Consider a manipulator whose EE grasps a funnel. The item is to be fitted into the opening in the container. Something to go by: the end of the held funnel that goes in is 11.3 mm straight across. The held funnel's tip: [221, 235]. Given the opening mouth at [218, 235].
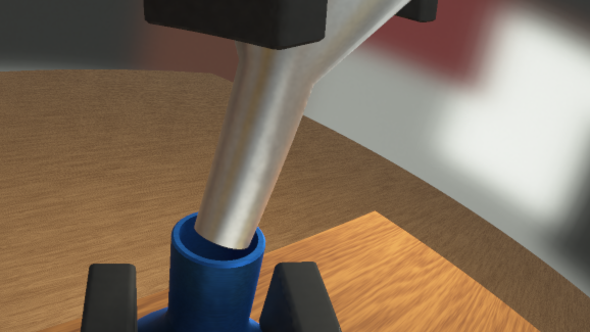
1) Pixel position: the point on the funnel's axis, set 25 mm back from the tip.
[274, 79]

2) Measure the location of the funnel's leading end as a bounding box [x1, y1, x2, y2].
[194, 222, 248, 249]

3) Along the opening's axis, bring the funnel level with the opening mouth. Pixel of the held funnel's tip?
[219, 253]

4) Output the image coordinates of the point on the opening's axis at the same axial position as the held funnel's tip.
[221, 217]

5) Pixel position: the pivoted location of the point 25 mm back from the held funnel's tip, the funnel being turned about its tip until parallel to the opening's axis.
[238, 76]

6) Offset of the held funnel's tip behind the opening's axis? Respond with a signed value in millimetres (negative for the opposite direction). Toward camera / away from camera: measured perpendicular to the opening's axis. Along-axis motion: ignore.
-5.0

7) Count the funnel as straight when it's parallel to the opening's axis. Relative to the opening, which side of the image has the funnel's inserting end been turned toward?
Left

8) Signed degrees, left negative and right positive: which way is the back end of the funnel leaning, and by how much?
+12°

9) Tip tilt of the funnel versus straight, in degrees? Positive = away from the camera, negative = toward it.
-16°

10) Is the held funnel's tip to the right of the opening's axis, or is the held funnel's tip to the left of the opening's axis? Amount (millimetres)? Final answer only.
right, 0.5 mm
